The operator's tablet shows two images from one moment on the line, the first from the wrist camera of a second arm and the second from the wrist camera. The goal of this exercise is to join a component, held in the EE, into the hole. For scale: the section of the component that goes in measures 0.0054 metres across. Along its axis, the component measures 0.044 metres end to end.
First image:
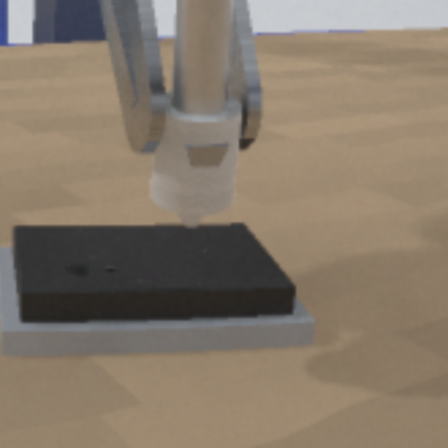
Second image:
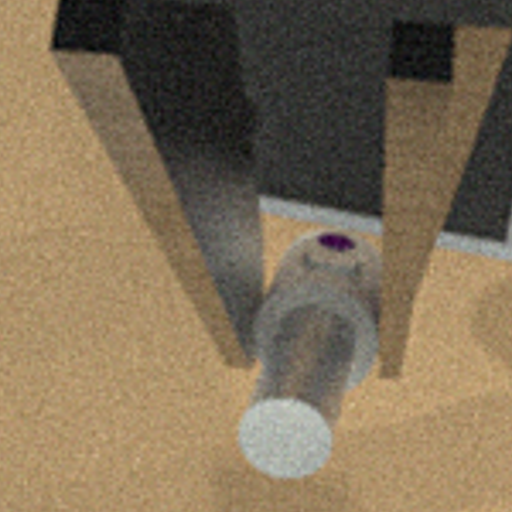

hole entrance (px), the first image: (80, 269)
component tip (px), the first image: (190, 222)
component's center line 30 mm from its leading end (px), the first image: (201, 60)
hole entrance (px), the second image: (237, 116)
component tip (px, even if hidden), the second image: (338, 265)
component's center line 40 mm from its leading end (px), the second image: (290, 420)
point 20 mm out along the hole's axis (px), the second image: (212, 132)
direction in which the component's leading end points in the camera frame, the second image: [0.04, -0.53, 0.85]
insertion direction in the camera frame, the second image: [-0.03, -0.37, 0.93]
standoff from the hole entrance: 14.2 mm
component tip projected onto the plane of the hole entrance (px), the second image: (345, 243)
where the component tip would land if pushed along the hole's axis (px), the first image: (184, 297)
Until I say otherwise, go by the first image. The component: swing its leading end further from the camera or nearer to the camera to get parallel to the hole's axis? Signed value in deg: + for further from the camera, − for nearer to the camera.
-11
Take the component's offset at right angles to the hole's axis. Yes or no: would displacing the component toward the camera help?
No
